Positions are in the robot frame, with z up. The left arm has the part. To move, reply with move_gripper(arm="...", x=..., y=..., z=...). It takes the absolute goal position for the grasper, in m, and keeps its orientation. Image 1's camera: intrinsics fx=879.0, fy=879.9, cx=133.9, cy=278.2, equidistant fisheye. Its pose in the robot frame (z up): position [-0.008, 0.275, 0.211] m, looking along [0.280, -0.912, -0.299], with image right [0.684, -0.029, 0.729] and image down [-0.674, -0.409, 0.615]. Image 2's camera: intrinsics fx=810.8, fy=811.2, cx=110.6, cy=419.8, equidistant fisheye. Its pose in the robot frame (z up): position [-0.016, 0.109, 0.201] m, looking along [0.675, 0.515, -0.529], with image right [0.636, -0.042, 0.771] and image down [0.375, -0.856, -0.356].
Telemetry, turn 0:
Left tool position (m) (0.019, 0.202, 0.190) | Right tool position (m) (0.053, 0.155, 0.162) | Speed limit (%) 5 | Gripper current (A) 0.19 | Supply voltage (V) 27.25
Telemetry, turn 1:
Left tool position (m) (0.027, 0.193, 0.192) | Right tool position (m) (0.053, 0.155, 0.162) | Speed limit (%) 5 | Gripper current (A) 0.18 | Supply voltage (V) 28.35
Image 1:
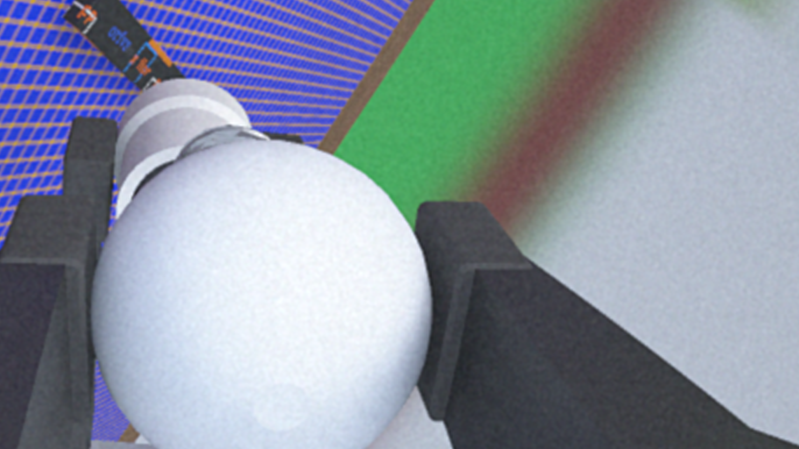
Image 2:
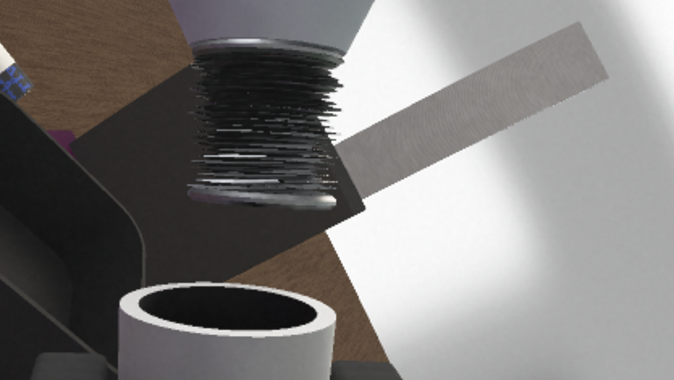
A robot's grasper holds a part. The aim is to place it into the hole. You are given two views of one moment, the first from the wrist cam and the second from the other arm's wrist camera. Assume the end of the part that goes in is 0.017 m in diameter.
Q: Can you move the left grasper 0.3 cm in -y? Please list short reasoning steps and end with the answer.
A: Now at (0.027, 0.193, 0.192)
Move by (0.000, -0.003, 0.000)
x: 0.027 + 0.000 = 0.027
y: 0.193 - 0.003 = 0.190
z: 0.192 + 0.000 = 0.192
=> move_gripper(arm="left", x=0.027, y=0.190, z=0.192)
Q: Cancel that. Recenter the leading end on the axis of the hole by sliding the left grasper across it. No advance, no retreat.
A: move_gripper(arm="left", x=0.019, y=0.186, z=0.192)
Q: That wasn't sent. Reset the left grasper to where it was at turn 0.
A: move_gripper(arm="left", x=0.019, y=0.202, z=0.190)
